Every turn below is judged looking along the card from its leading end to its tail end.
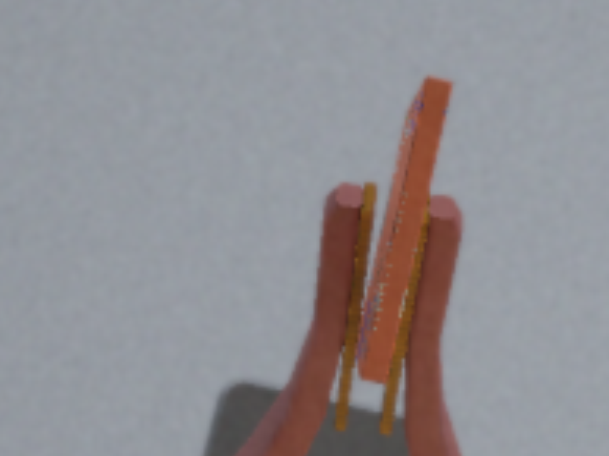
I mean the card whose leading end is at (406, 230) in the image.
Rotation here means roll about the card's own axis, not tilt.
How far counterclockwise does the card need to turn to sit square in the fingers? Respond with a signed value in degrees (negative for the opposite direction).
6
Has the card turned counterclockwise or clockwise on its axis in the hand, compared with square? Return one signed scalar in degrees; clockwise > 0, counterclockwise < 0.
6
